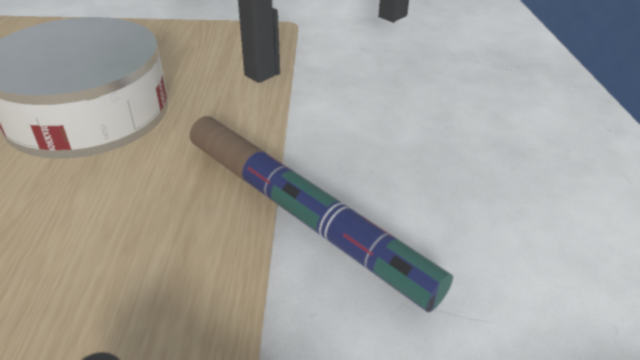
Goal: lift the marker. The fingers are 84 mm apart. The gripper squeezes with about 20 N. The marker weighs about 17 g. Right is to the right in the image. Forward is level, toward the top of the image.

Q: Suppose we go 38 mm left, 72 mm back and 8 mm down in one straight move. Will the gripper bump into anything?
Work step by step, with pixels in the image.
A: Path of the gripper's tip: (333, 43) to (246, 135)
Height above the table: 36 mm to 28 mm
Nothing is in the way.
Answer: No.
